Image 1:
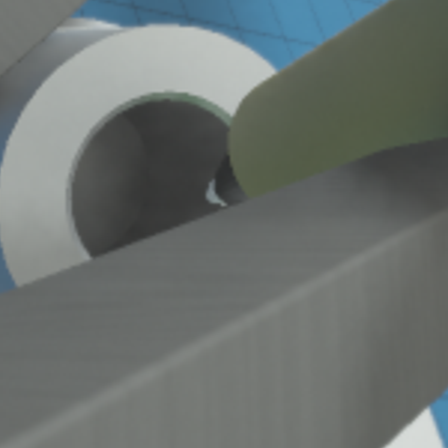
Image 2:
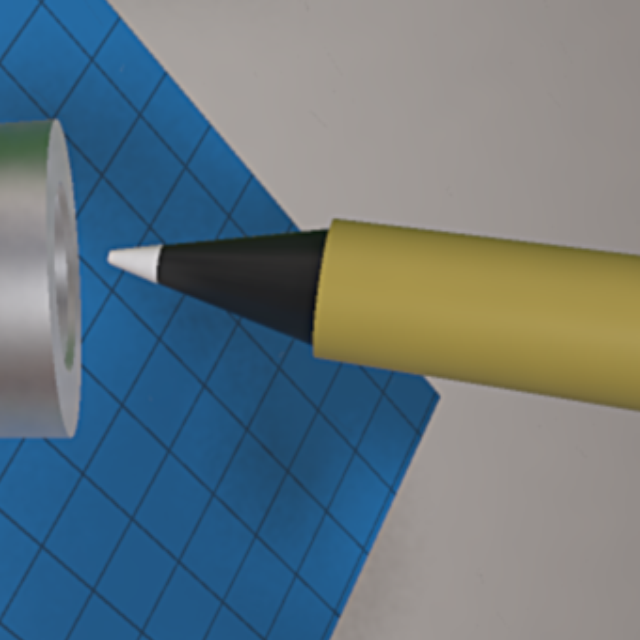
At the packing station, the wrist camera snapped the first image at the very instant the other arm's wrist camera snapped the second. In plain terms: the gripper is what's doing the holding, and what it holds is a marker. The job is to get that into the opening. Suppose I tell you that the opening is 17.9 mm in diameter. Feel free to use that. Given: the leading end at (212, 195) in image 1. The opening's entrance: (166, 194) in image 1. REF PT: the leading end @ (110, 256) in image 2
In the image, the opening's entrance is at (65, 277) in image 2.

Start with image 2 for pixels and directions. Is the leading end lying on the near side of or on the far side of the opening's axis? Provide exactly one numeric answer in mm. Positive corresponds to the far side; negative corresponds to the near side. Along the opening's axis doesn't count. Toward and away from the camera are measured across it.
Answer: -2.1
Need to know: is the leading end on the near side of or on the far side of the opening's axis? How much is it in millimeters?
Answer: 2.1 mm to the near side
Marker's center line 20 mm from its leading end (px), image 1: (299, 147)
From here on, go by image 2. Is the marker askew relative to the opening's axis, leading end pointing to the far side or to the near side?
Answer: Far side
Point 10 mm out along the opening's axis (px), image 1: (204, 200)
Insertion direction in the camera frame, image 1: [-0.52, 0.08, 0.85]
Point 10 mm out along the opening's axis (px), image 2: (167, 273)
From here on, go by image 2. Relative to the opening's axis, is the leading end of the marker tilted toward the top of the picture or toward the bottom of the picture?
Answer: Up
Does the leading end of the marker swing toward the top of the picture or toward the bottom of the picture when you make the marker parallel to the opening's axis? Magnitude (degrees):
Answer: 11 degrees down
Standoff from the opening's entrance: 4.7 mm
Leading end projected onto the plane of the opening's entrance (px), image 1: (195, 192)
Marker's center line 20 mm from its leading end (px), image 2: (324, 287)
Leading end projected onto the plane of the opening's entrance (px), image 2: (62, 258)
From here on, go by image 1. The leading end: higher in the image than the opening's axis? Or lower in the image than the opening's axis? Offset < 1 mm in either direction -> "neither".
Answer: neither
